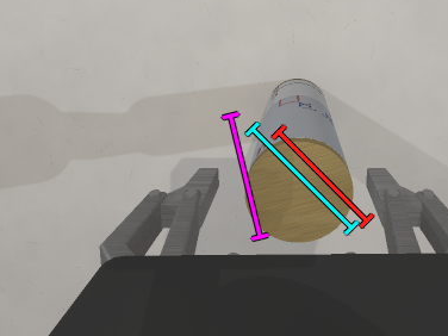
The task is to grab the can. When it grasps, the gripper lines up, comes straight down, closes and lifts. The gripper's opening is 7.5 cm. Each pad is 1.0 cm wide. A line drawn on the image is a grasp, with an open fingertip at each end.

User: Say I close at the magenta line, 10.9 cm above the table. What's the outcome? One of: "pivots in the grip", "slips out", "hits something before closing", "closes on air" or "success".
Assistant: slips out
